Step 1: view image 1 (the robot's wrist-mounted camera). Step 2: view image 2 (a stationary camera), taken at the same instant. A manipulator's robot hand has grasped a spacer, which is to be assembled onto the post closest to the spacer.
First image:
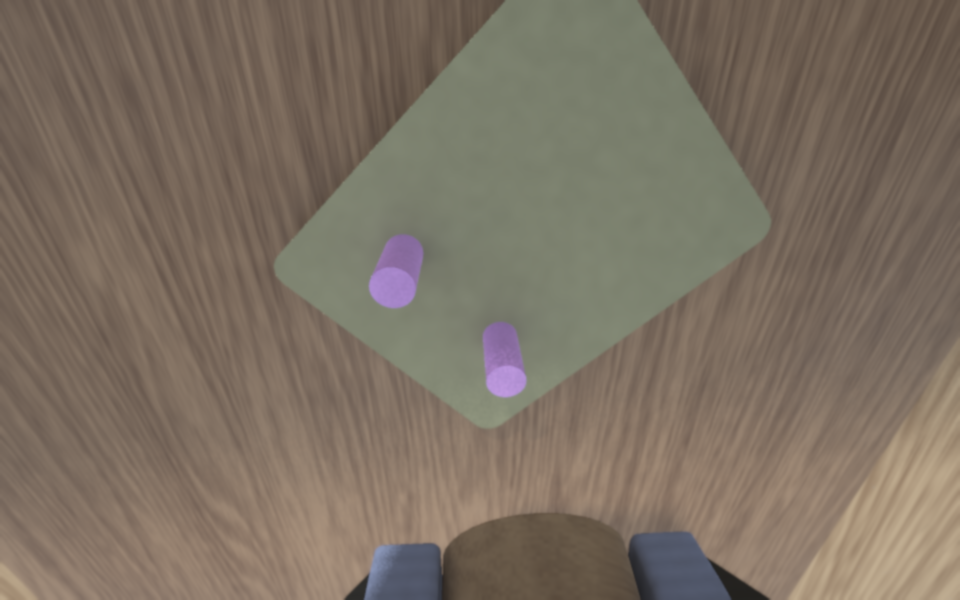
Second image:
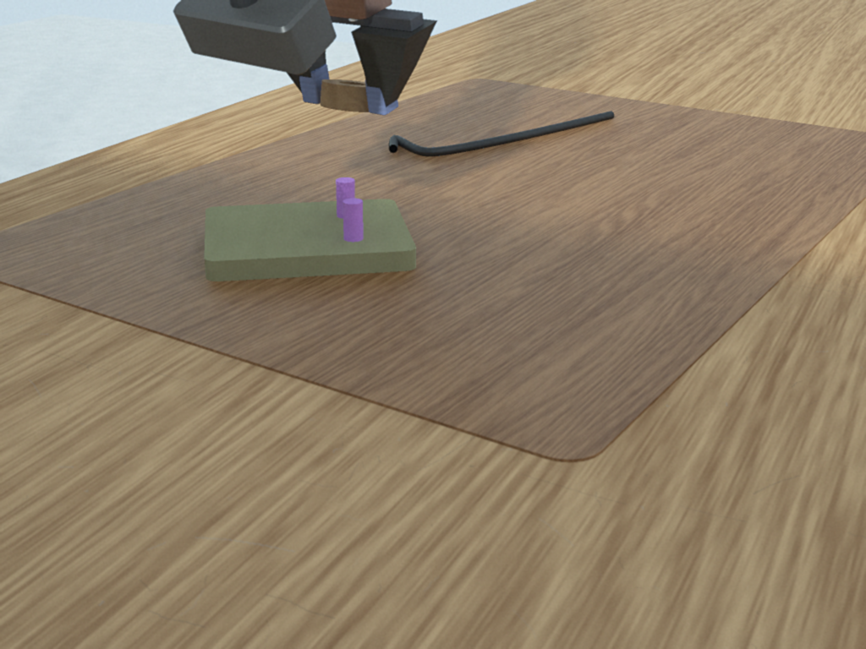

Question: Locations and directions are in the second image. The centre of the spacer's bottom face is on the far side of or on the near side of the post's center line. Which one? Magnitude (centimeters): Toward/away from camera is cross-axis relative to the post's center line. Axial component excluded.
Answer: Far side, 0.67 cm

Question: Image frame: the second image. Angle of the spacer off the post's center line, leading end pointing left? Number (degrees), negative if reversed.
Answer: 6

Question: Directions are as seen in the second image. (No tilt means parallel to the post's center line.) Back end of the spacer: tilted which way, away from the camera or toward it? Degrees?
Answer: Away from the camera, 7°
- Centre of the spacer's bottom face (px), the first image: x=533, y=554
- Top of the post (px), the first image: x=506, y=381
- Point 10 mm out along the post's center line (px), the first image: x=511, y=413
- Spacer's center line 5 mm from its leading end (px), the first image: x=537, y=590
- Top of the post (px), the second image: x=345, y=180
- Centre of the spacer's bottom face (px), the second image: x=350, y=108
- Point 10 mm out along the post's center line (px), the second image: x=344, y=160
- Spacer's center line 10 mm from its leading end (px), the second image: x=352, y=87
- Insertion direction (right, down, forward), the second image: [-0.01, 0.91, 0.40]
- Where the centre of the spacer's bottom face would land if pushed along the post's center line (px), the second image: x=352, y=176
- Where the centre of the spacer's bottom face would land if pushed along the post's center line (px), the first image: x=511, y=405

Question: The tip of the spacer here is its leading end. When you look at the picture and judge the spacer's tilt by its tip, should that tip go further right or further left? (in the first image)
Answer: The tip should go further left.

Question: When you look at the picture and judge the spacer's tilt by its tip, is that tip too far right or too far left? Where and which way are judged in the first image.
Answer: The tip is too far right.
